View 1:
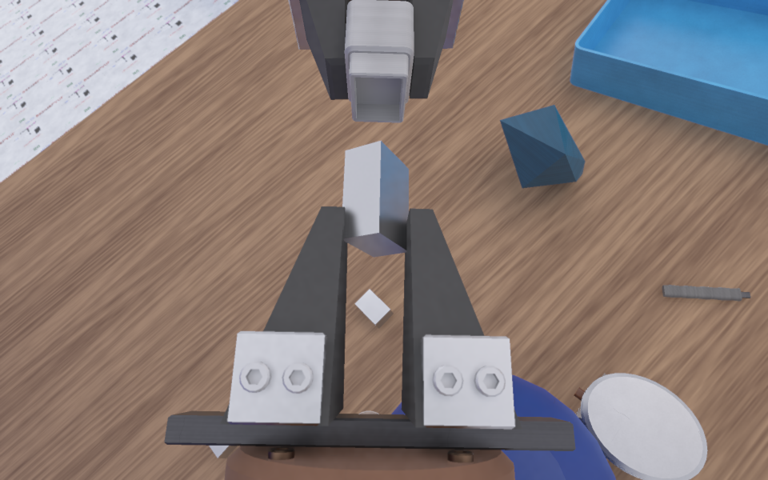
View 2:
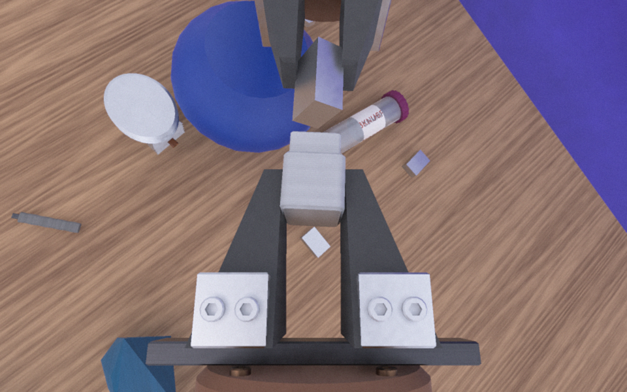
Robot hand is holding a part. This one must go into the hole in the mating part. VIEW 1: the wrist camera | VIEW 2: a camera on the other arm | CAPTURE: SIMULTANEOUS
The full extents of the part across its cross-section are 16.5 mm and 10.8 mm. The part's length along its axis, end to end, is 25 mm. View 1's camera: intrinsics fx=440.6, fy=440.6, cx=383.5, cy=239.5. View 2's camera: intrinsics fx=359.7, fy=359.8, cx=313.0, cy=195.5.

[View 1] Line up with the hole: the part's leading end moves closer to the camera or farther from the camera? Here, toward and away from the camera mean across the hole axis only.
Closer
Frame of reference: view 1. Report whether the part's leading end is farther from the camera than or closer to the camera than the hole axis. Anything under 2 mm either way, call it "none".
Farther
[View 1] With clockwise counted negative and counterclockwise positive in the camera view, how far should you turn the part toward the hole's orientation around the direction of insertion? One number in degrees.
-30°
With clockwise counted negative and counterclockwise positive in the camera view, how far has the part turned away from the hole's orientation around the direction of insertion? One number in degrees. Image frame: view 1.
+30°
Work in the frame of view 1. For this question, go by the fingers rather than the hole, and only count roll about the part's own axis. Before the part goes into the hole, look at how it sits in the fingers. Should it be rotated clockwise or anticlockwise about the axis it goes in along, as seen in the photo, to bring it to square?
It should be rotated clockwise.
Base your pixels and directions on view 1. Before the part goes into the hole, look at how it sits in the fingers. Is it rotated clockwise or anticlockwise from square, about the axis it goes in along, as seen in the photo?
It's rotated anticlockwise from square.
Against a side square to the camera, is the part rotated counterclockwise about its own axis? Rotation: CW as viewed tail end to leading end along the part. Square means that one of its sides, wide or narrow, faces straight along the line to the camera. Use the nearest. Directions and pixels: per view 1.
Yes
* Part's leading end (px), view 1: [378, 159]
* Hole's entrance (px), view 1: [378, 100]
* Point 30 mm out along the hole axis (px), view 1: [375, 200]
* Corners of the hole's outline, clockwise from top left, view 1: [353, 77], [403, 78], [399, 121], [356, 119]
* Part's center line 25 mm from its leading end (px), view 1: [376, 245]
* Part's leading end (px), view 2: [316, 115]
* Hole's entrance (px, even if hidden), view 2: [315, 146]
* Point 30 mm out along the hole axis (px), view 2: [319, 67]
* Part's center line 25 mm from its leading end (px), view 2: [319, 55]
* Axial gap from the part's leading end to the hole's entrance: 14.8 mm
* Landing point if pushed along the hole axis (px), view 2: [314, 154]
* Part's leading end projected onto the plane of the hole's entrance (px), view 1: [379, 114]
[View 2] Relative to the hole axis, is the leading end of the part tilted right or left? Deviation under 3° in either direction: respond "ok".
ok
